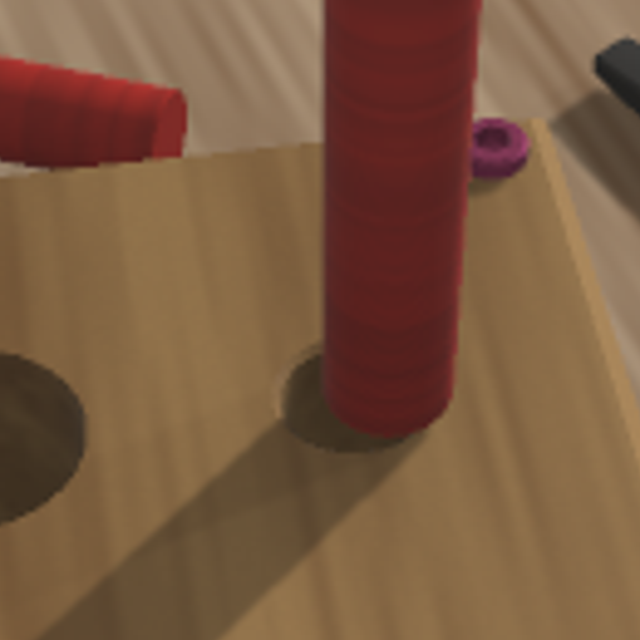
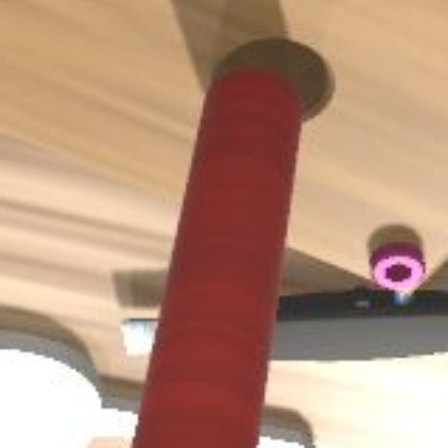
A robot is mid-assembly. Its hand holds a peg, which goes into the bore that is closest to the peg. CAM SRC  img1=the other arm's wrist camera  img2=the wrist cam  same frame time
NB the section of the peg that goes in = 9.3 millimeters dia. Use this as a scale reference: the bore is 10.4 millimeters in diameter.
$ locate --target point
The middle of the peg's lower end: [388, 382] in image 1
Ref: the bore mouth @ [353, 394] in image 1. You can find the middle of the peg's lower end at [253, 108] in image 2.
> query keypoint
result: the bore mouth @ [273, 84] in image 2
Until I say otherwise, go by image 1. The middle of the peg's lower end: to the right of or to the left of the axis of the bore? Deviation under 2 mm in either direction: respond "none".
Right
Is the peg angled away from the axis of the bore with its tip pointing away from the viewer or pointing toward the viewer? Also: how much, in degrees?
8° away
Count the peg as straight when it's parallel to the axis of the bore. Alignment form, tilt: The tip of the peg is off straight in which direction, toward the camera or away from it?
The tip is off straight by 8° away from the camera.
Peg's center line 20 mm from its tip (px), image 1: [394, 198]
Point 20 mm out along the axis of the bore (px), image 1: [353, 181]
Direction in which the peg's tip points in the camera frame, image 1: [0.04, 0.56, 0.83]
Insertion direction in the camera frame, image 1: [0.04, 0.67, 0.74]
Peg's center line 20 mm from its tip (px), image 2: [228, 254]
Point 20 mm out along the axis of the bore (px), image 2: [276, 242]
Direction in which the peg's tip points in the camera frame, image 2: [0.17, -0.63, 0.76]
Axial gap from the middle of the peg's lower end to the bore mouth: 0.0015 m
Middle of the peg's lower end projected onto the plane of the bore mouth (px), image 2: [253, 97]
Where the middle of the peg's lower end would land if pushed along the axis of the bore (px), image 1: [387, 398]
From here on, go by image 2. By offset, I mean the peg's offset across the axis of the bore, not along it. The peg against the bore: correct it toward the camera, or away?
toward the camera
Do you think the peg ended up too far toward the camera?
No
